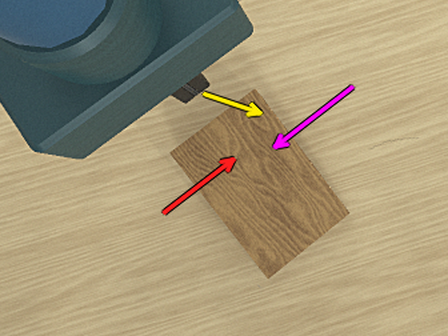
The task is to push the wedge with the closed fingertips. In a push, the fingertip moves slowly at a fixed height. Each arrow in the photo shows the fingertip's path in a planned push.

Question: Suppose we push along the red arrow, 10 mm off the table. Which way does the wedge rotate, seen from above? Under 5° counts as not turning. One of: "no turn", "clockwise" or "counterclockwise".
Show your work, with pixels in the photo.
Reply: The push goes from (164, 212) to (233, 159).
In the photo, it goes mostly right.
The center of mass is at (250, 167).
The push's line passes above the center of mass.
Pushing right, above the center of mass, turns it clockwise.
Answer: clockwise
